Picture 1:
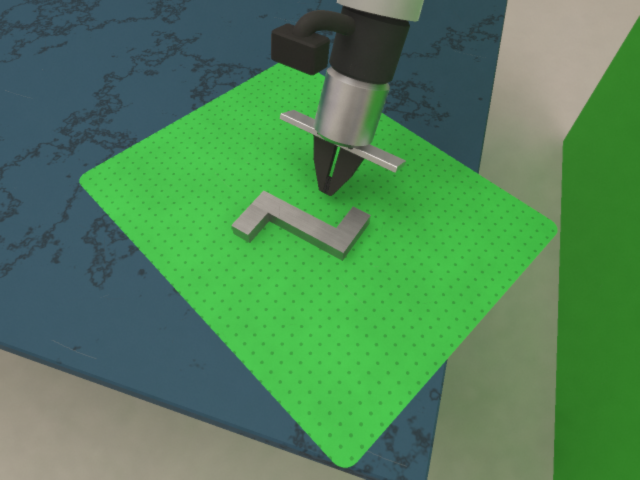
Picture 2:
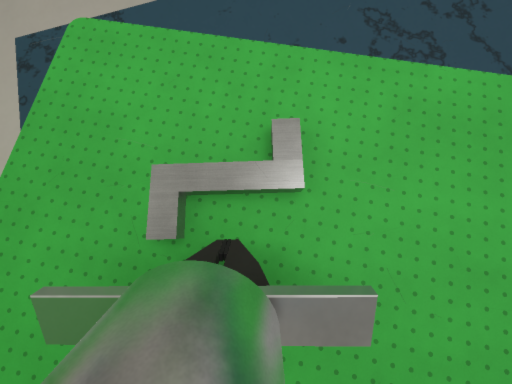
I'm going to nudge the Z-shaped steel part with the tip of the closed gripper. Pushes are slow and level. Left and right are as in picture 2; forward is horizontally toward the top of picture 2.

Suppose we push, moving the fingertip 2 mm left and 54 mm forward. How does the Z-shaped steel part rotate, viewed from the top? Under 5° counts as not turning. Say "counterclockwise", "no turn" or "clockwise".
no turn

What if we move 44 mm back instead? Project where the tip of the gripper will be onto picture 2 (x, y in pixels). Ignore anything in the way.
(226, 314)

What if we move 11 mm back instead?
(227, 259)

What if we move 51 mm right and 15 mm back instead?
(305, 266)
